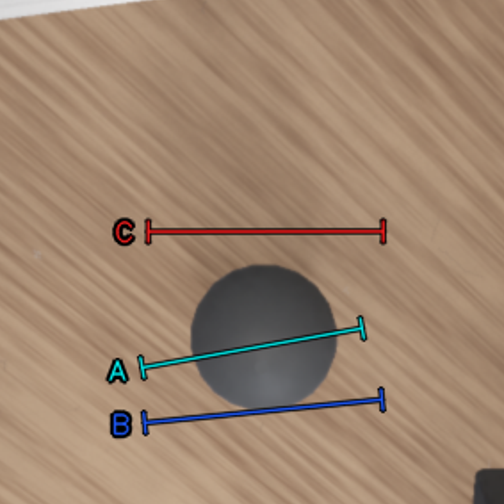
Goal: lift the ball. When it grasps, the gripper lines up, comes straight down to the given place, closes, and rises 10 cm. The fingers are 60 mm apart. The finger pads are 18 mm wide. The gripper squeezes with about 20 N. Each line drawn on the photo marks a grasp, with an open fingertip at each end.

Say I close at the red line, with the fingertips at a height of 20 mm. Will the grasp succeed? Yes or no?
No
